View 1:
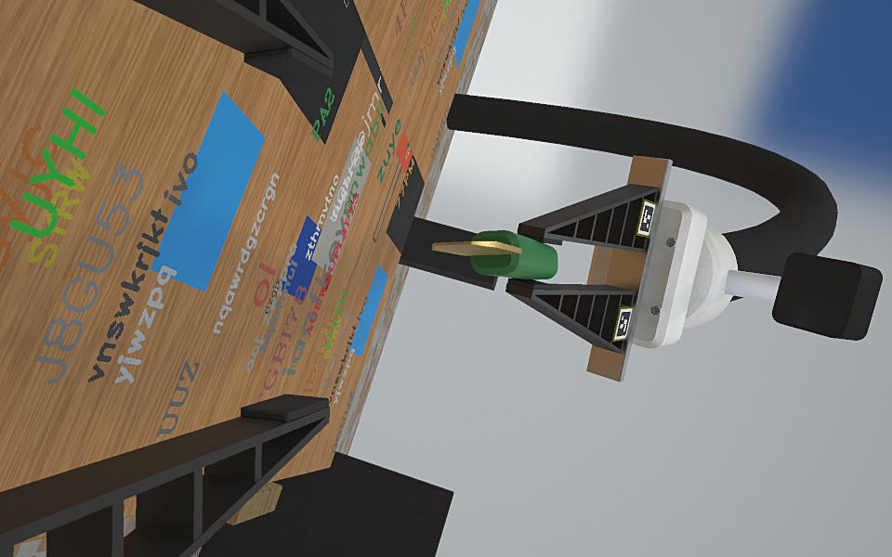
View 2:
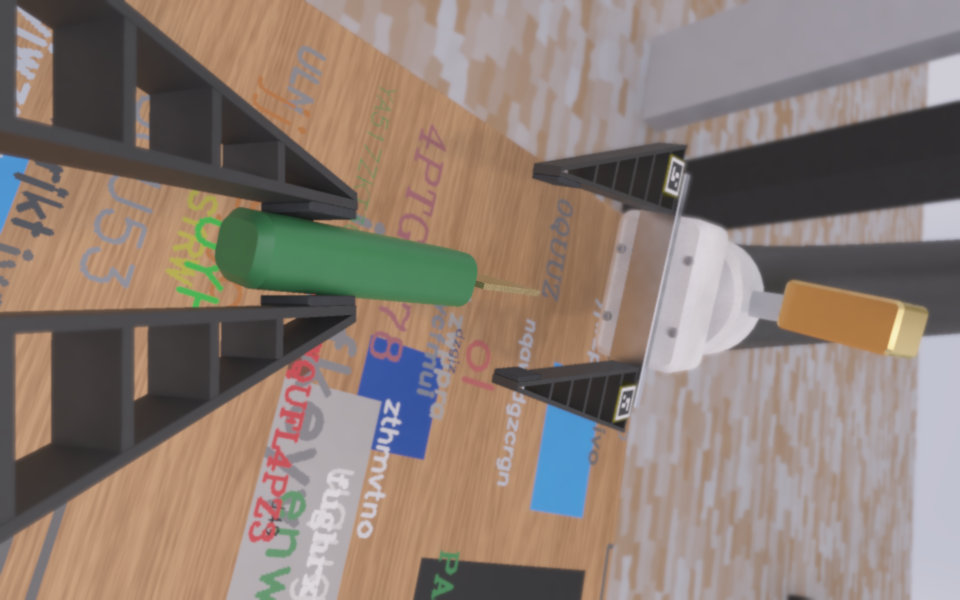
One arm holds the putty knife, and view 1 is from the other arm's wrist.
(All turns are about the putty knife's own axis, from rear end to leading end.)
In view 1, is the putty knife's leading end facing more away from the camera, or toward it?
Toward
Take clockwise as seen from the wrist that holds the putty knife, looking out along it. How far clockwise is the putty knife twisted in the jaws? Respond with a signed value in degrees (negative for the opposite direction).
13
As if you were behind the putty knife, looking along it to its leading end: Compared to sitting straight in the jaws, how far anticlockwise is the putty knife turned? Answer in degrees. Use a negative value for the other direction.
-13
